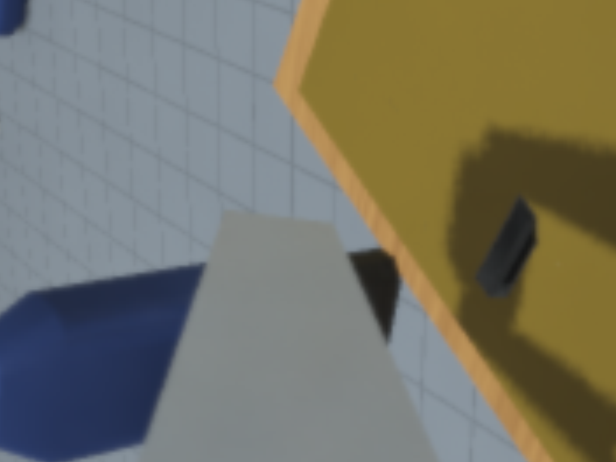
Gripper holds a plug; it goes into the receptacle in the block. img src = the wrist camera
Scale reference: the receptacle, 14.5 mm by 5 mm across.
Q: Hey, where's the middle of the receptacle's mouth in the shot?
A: (509,253)
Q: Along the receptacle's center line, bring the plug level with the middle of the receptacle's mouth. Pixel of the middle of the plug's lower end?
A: (518,274)
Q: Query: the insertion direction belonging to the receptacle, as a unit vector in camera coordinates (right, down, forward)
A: [0.86, -0.22, 0.46]
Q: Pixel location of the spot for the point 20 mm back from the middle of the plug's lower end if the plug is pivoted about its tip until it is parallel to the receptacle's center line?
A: (231,350)
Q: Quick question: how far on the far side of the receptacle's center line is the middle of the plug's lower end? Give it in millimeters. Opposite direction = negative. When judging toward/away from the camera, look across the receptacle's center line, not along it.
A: -0.8
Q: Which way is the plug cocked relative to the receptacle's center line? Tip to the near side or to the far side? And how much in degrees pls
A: 5 degrees to the far side
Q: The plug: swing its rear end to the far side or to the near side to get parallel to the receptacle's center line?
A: Far side
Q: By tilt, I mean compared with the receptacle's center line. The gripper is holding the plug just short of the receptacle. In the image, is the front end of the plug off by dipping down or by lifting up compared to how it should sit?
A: down
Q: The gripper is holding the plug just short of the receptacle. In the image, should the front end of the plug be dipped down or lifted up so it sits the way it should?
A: up
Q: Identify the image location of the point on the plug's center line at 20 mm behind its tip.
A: (236,340)
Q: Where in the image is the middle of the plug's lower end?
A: (383,310)
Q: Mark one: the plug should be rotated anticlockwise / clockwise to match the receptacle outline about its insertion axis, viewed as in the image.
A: clockwise
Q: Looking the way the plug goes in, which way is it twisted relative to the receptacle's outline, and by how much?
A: Counterclockwise, 21°
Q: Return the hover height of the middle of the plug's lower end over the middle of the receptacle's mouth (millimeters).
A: 19.9
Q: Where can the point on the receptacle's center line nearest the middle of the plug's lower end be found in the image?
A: (374,288)
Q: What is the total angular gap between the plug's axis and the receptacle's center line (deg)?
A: 5
